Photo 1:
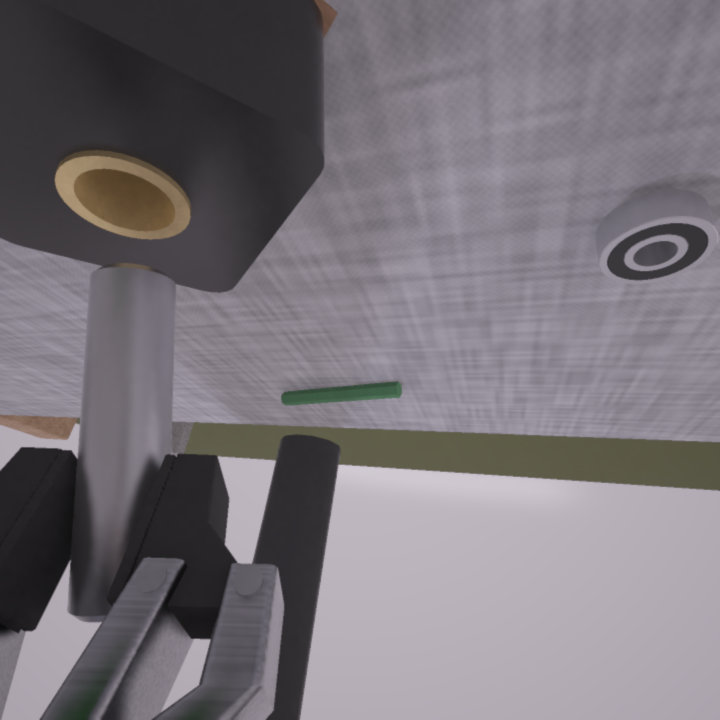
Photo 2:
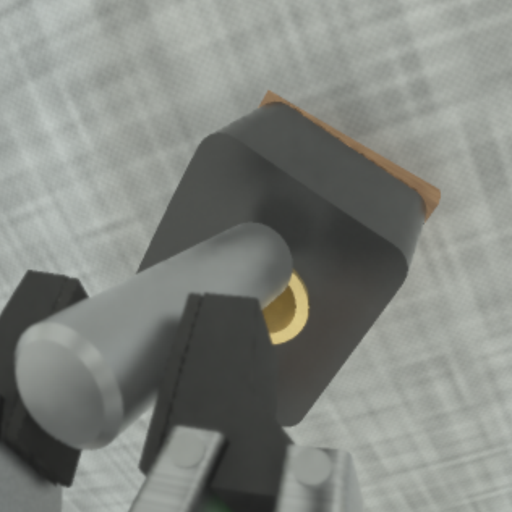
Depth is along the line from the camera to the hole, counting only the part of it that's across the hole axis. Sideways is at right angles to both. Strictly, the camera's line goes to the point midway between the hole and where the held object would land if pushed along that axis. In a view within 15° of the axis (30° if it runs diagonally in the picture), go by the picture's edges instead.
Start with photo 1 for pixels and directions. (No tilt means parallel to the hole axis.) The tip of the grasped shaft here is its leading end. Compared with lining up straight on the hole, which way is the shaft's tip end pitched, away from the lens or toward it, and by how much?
Toward the lens, 8°

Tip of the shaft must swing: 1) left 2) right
2

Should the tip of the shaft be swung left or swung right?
It should be swung right.

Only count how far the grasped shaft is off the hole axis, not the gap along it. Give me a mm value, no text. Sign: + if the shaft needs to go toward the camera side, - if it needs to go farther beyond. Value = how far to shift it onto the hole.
14.5

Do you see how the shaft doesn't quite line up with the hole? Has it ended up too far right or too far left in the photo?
It's ended up too far right.

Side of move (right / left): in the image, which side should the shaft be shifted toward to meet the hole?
Left

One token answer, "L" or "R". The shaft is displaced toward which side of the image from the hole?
R
